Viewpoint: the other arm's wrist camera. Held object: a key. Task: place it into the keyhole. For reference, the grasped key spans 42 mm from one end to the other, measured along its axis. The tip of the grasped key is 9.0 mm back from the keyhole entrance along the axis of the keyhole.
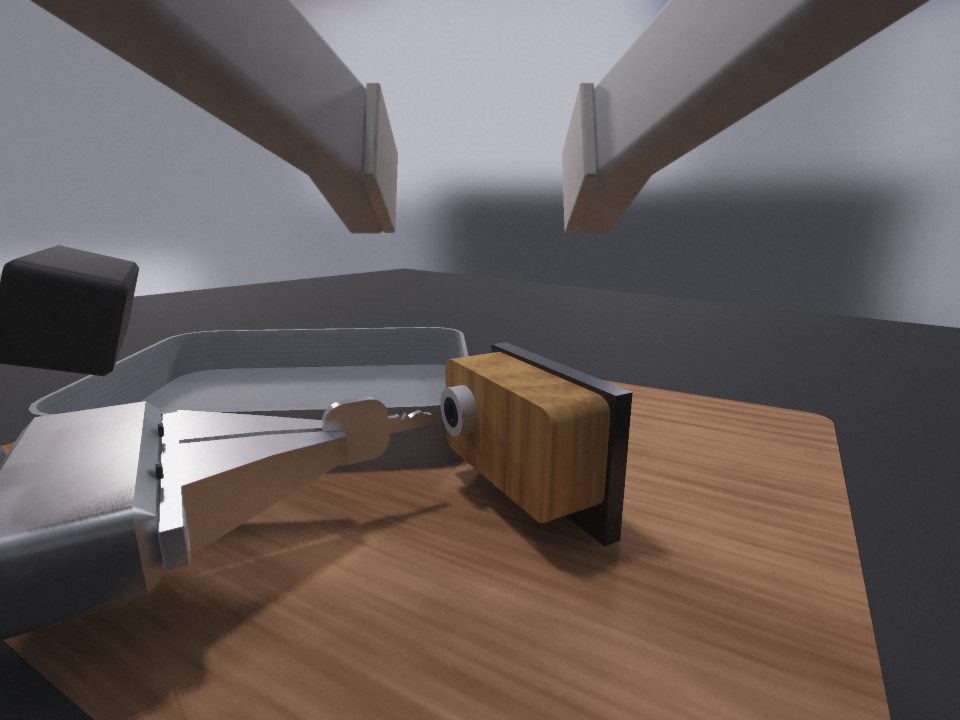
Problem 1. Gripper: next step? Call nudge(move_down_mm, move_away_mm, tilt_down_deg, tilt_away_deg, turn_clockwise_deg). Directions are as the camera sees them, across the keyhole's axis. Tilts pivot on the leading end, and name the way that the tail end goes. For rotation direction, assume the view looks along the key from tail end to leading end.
nudge(0.2, 0.1, 0, 0, 0)
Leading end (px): (430, 415)
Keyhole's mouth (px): (450, 412)
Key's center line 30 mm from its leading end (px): (357, 430)
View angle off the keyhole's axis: 66 degrees
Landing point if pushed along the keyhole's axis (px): (450, 411)
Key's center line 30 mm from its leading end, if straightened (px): (357, 430)
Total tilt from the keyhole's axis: 0 degrees
